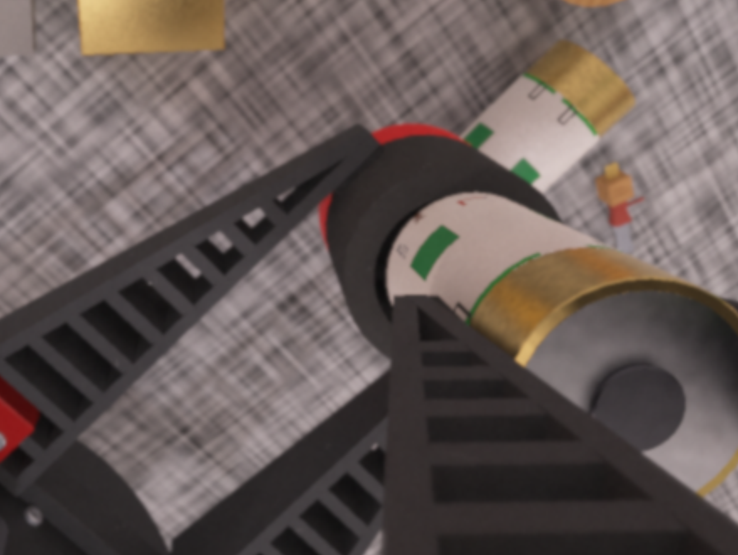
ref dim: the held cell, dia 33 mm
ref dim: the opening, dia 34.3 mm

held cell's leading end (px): (468, 273)
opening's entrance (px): (456, 274)
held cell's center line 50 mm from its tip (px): (590, 370)
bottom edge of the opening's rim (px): (449, 349)
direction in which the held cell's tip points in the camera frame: [0.00, -0.20, 0.98]
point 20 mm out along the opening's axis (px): (486, 312)
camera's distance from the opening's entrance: 16.8 cm
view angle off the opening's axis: 25 degrees
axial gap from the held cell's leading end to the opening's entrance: 5 mm
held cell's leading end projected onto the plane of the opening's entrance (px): (461, 265)

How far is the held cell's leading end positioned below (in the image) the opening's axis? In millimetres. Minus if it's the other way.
-2

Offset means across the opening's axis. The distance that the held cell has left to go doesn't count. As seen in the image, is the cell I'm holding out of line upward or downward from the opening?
upward

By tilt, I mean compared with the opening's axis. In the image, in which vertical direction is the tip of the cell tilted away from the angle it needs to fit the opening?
Down

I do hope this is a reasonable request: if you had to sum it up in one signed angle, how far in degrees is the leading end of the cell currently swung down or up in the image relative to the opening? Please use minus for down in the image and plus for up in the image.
-5°

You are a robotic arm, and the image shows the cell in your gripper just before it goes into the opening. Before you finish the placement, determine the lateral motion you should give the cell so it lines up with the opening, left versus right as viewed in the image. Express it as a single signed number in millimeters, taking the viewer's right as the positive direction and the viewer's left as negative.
-1 mm

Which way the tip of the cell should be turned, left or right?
It should be turned to the right.
